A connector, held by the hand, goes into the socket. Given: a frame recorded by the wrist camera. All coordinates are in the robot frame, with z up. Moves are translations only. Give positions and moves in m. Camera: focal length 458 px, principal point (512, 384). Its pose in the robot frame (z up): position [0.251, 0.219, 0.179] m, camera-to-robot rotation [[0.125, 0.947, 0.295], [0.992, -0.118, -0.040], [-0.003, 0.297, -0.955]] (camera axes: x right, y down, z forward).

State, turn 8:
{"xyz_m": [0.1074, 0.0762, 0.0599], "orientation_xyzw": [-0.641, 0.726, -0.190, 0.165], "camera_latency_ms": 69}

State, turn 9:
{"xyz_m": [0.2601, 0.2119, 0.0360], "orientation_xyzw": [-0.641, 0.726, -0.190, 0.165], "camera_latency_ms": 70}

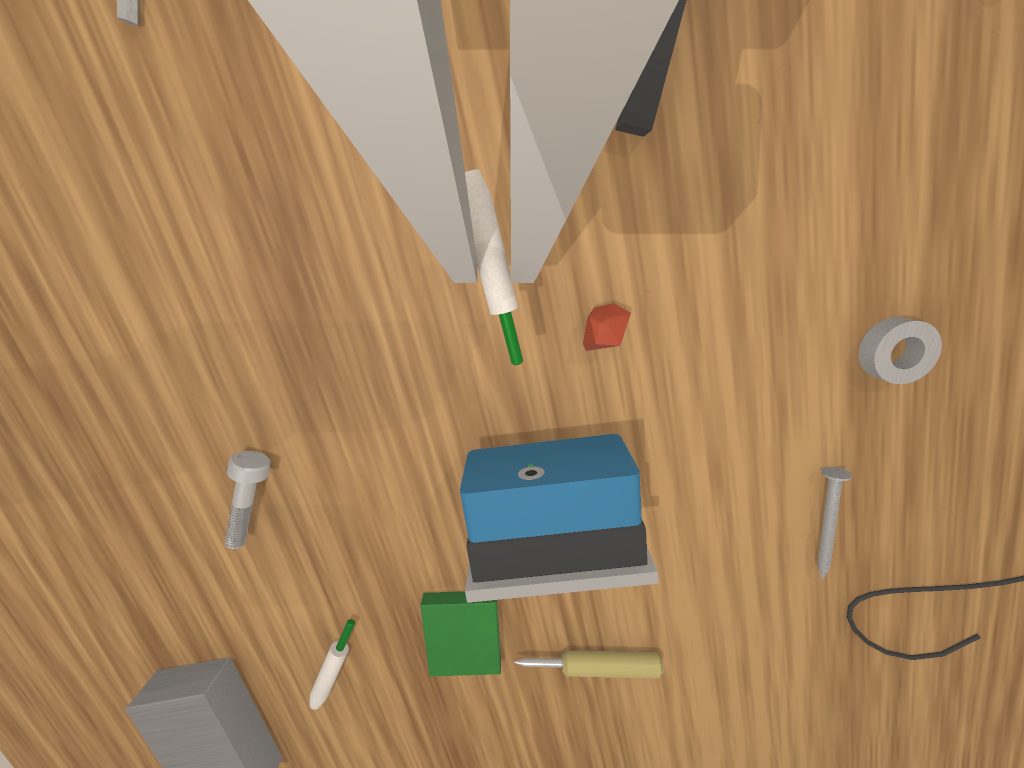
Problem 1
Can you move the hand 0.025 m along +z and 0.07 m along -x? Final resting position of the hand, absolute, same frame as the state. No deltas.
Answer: [0.1901, 0.2119, 0.0610]
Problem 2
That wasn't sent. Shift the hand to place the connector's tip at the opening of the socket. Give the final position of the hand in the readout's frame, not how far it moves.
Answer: [0.2997, 0.2118, 0.0361]
